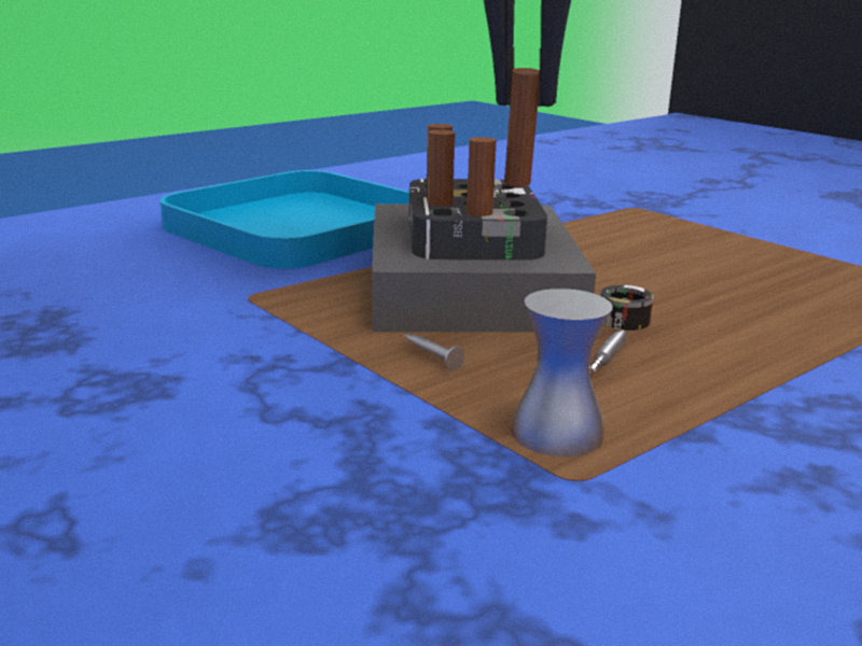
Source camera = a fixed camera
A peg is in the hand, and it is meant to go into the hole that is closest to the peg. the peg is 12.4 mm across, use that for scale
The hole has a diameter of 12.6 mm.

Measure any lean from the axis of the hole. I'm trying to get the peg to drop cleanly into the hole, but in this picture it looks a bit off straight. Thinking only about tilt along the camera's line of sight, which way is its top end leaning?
Toward the camera

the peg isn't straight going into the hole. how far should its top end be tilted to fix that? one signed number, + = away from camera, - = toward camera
+8°

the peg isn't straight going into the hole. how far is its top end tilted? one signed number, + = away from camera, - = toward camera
-8°
